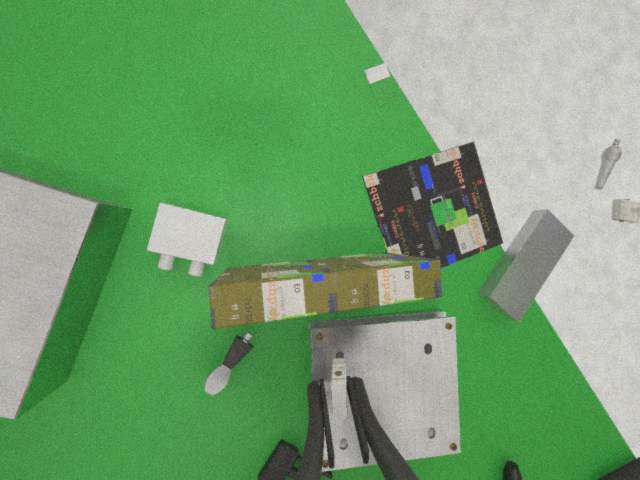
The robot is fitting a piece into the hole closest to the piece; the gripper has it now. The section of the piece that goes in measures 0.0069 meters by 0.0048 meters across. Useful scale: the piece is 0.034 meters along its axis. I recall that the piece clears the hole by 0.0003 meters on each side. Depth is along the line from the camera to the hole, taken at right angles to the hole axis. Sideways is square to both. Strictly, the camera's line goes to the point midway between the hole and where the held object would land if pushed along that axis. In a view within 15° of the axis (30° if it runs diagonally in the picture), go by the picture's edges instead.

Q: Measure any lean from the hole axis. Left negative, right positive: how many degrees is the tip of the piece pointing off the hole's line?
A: 10°
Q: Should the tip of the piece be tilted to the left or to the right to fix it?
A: The tip should be tilted to the left.
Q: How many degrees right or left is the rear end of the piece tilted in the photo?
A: 10° left.
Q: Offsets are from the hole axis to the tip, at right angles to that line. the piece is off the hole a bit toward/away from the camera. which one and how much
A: toward, 7.0 mm
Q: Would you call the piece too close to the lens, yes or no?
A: Yes
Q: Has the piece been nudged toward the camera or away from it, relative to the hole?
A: Toward it
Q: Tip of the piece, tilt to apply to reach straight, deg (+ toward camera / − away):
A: -2°
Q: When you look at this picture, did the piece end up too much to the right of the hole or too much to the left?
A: left
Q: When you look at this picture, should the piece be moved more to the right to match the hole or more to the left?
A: right
